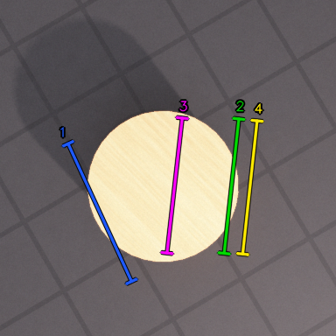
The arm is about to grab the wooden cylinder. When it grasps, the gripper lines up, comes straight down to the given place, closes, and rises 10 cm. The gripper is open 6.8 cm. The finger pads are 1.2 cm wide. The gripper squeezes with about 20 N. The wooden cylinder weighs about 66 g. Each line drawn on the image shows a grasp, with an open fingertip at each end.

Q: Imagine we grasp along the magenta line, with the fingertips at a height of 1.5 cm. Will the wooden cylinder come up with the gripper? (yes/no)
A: no
